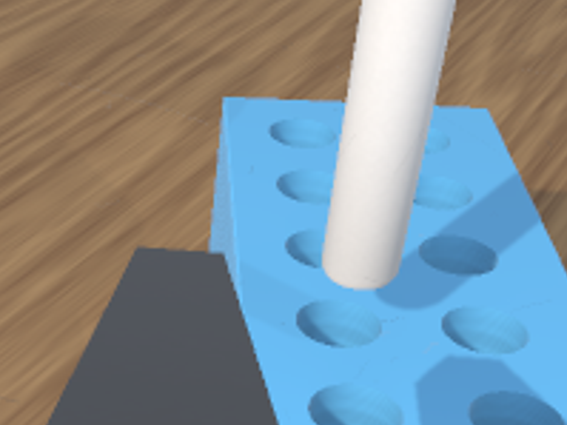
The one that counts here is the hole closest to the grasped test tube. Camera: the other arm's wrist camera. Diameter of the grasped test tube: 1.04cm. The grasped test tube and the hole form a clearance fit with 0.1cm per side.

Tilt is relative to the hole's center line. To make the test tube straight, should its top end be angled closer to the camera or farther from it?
It should be angled farther from the camera.
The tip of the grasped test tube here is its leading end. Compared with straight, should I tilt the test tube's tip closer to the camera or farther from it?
Closer to the camera.
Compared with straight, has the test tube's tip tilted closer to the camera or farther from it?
Farther from the camera.
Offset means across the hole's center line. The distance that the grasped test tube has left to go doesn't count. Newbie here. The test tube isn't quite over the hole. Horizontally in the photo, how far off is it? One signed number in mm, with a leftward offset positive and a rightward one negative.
-1.4 mm
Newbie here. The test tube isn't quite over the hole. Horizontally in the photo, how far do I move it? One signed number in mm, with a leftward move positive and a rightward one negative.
+1.4 mm
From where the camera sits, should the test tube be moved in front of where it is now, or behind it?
behind
